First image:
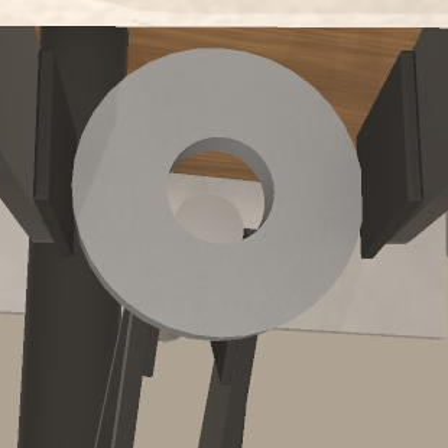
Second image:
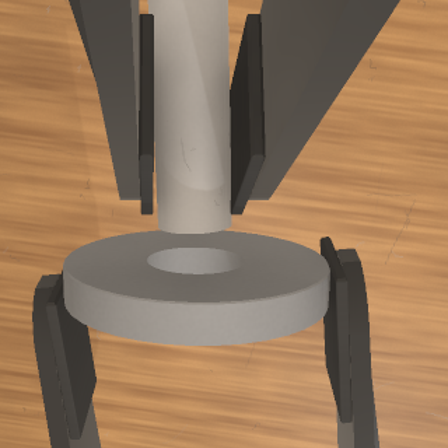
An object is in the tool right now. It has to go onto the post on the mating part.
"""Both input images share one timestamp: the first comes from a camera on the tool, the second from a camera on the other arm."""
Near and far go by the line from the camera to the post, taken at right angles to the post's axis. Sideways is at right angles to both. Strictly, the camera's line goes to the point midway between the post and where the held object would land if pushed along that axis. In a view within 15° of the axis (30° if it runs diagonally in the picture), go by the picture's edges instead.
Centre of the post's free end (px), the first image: (207, 228)
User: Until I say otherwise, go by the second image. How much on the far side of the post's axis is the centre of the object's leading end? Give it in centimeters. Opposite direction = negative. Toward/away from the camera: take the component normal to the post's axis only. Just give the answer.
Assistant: +0.32
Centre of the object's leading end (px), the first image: (213, 201)
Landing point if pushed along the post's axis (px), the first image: (208, 211)
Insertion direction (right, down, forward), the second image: [-0.05, -0.95, -0.29]
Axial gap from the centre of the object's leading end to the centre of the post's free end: 0.75 cm
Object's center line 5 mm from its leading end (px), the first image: (218, 193)
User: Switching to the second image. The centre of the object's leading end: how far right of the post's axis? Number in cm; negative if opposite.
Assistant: -0.01
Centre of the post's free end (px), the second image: (194, 225)
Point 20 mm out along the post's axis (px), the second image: (198, 327)
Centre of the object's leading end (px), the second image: (195, 259)
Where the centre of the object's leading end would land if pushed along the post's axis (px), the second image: (194, 221)
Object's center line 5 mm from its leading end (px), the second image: (195, 285)
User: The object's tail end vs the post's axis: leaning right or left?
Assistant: Left
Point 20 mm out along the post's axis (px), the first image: (221, 200)
